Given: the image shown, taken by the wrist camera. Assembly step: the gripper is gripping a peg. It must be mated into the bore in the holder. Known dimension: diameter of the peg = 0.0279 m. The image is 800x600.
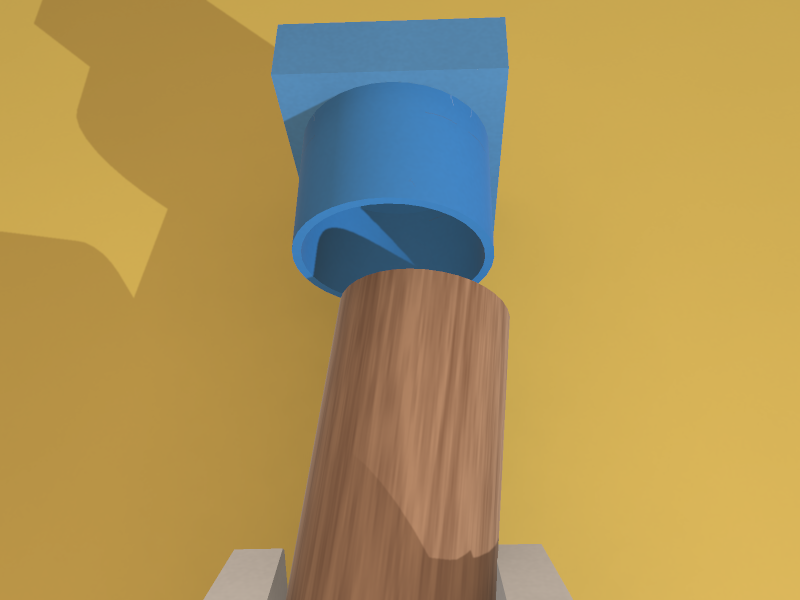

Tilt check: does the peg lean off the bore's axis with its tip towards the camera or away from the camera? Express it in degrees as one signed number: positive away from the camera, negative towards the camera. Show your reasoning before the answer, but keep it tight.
If it were straight, the peg would be seen about 62° from end-on
It's seen about 61° from end-on
Its tail end leans 62 - 61 = 1° towards the camera, so its tip points away from the camera
So: +1
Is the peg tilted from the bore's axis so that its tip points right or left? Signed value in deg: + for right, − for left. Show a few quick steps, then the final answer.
Tip at x=424, y=315
30 mm back along its center line: x=403, y=496
If it were straight, that would be at x=423, y=498
The difference has a component of 20.4 px left
At about 6.94 px/mm, that's 20.4 / 6.94 = 2.9 mm
Its tail end leans asin(2.9 / 30) = 6° that way, so its tip points right
So: +6
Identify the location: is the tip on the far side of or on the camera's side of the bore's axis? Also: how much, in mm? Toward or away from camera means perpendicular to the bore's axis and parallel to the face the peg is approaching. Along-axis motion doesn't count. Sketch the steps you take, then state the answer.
Tip at x=424, y=315, bore at x=393, y=258
Gap along the axis ≈ 4.2 mm
Pushed straight in, it lands at x=424, y=293
Its miss has a component of 34.5 px away from the camera
Scale that way ≈ 3.21 px/mm
Offset = 34.5 / 3.21 = 10.7 mm
So: 10.7 mm to the far side
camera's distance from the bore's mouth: 11.7 cm
